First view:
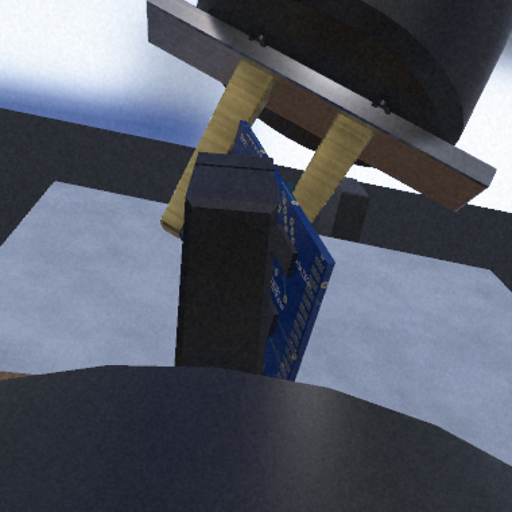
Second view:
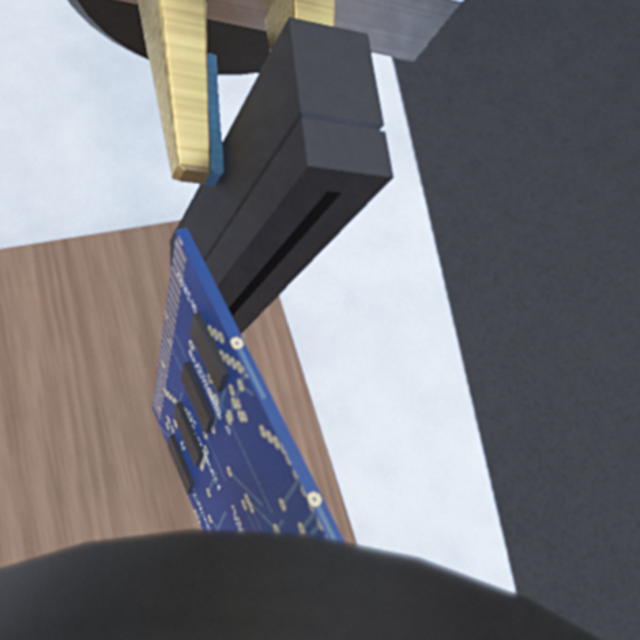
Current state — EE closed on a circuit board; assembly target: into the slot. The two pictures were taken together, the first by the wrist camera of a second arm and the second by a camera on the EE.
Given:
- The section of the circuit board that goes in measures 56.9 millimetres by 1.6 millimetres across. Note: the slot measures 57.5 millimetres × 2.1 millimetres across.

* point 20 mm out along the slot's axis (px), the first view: (224, 293)
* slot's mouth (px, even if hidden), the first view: (220, 345)

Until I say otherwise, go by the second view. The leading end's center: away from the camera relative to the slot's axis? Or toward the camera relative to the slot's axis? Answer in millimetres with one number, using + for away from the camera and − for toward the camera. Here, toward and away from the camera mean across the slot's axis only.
+7
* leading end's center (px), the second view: (166, 334)
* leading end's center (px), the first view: (288, 391)
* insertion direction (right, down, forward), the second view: [-0.09, -0.91, 0.40]

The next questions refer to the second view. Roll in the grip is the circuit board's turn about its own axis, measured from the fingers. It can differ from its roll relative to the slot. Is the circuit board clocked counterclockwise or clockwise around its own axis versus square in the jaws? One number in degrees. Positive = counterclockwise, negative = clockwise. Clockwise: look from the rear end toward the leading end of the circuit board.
-14
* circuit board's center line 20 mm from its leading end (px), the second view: (213, 441)

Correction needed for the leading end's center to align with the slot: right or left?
right

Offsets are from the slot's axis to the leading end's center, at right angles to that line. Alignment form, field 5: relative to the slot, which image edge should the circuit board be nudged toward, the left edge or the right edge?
Right edge
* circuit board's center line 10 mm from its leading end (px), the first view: (271, 351)
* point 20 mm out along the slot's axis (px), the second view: (269, 400)
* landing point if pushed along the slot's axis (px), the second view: (165, 300)
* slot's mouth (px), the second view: (258, 279)
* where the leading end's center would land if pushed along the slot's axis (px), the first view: (289, 411)

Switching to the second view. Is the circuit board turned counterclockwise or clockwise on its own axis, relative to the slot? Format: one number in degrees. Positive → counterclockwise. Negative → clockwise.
+7

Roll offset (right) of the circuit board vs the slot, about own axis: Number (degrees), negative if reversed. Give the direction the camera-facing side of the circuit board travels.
-7
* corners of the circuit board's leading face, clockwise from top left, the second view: (175, 233), (186, 230), (159, 403), (152, 406)

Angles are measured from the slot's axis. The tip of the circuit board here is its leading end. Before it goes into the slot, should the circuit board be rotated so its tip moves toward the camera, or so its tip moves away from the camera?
It should be rotated so its tip moves toward the camera.

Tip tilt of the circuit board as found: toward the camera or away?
As found, the tip is tilted 8° away from the camera.

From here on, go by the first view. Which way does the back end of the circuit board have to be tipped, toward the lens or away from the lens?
Away from the lens

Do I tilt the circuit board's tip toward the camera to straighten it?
Yes.
